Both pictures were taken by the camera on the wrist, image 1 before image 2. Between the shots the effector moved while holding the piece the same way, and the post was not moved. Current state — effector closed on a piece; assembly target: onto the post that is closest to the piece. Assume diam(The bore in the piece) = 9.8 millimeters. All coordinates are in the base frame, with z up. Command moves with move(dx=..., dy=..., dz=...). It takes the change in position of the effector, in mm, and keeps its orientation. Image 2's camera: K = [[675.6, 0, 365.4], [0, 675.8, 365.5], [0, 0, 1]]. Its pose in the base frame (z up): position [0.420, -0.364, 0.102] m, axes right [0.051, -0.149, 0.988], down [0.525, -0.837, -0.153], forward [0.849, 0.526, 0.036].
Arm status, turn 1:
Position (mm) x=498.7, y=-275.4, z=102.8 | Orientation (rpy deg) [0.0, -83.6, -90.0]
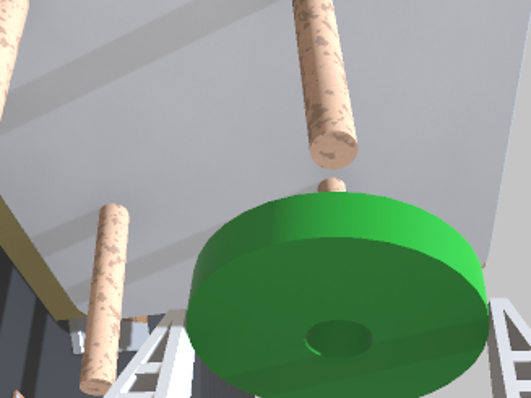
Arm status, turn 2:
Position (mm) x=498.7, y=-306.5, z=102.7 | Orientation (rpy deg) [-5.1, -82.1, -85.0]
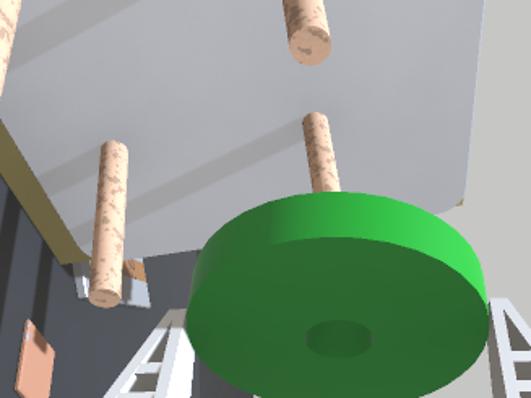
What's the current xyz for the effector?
x=498.7, y=-306.5, z=102.7
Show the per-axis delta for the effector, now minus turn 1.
x=0.0, y=-31.1, z=-0.1
